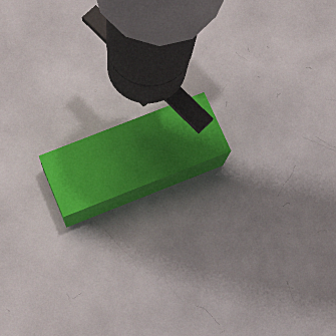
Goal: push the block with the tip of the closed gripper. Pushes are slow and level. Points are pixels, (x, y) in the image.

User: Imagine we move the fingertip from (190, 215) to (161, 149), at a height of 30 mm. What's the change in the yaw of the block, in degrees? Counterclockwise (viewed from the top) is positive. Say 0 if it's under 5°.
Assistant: 21
